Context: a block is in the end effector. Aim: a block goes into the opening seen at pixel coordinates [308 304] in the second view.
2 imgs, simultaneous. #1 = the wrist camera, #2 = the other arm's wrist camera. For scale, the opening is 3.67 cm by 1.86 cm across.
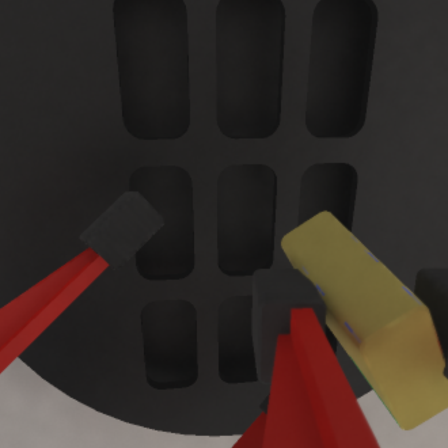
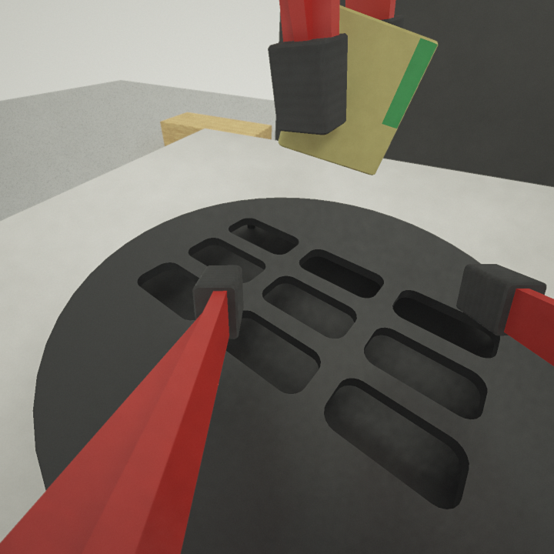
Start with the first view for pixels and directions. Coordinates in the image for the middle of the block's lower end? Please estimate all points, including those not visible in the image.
(327, 272)
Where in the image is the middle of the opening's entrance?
(246, 223)
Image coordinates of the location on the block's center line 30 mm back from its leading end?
(408, 369)
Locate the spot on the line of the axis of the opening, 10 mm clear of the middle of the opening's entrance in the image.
(252, 233)
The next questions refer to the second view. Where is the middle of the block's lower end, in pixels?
(326, 155)
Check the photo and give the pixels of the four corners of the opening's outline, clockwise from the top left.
(256, 295), (284, 272), (361, 313), (338, 344)
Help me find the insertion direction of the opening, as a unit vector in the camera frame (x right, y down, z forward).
[-0.05, 0.76, 0.65]
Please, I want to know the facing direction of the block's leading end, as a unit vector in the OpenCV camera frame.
[-0.27, 0.75, 0.61]
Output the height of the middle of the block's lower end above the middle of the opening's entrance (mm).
52.7 mm
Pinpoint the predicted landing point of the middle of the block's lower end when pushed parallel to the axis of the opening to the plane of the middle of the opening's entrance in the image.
(306, 285)
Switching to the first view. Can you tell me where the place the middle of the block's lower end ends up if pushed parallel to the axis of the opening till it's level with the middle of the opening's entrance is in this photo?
(274, 203)
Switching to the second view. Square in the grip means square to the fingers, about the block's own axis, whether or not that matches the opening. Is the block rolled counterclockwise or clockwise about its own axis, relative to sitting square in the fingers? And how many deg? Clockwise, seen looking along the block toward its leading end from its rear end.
counterclockwise, 29°
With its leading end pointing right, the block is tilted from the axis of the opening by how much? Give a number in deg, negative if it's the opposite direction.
-12
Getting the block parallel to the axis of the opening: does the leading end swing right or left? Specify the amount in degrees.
right, 12°
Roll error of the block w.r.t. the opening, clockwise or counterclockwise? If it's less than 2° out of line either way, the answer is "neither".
counterclockwise
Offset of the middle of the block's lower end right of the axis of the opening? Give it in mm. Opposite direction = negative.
-1.6
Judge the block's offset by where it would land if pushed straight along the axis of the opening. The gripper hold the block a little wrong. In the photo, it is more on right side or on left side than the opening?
Left side
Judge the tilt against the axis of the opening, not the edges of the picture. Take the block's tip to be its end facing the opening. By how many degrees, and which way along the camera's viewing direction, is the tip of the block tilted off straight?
4° toward the camera
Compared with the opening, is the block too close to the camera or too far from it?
Too far
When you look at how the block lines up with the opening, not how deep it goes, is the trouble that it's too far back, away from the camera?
Yes
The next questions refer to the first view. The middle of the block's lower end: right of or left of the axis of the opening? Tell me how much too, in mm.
right, 8.7 mm
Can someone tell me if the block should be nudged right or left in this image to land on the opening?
It should be nudged left.
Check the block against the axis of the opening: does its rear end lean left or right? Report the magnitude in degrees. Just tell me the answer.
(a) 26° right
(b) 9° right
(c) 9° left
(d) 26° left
b
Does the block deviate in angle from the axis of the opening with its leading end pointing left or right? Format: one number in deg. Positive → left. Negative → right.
9
